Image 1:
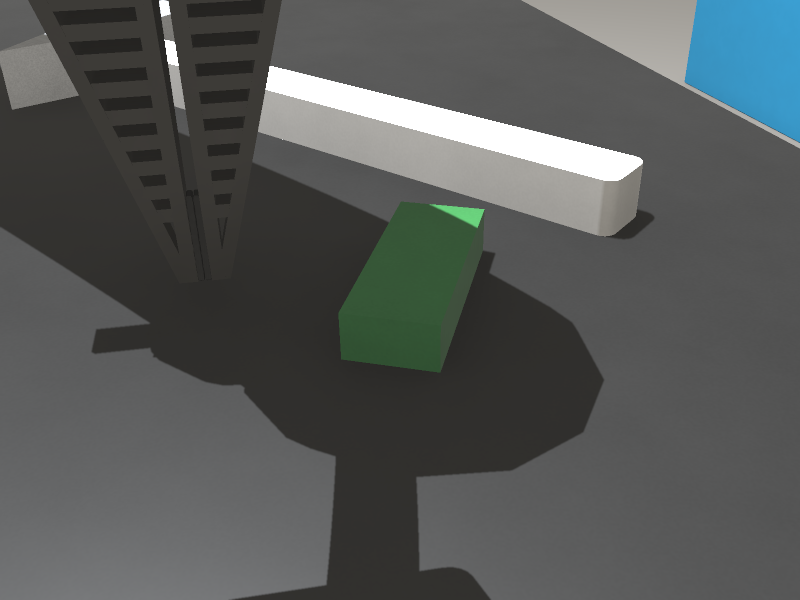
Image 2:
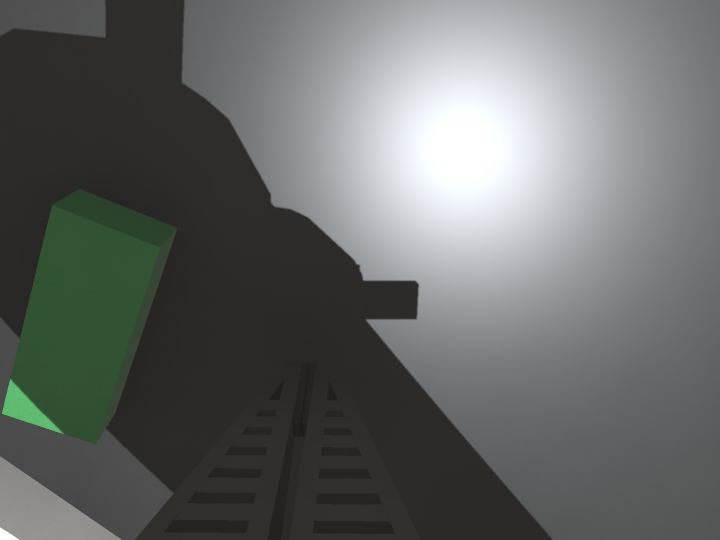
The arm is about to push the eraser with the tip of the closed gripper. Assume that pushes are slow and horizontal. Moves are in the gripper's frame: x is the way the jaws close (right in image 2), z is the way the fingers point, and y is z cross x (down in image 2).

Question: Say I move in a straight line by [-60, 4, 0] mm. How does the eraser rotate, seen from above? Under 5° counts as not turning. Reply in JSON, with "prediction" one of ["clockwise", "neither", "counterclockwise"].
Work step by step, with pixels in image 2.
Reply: The push goes from [310, 368] to [72, 378].
In image 2, it goes mostly left.
The center of mass is at [87, 322].
The push's line passes below the center of mass.
Pushing left, below the center of mass, turns it clockwise.
Answer: {"prediction": "clockwise"}

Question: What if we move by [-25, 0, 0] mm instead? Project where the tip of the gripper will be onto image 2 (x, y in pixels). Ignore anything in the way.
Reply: [210, 368]
